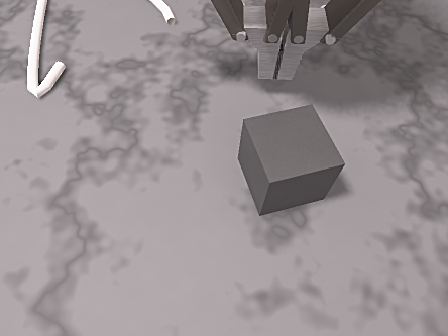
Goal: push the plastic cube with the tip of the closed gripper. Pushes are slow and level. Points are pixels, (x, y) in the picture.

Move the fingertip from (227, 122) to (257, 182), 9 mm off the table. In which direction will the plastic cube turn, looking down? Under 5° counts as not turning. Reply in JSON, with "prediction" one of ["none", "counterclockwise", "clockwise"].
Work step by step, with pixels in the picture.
In the picture, it goes mostly down.
The center of mass is at (285, 160). Projected to the push's height, it's at (282, 168).
The push's line passes left of the center of mass.
Pushing down, left of the center of mass, turns it counterclockwise.
Answer: {"prediction": "counterclockwise"}
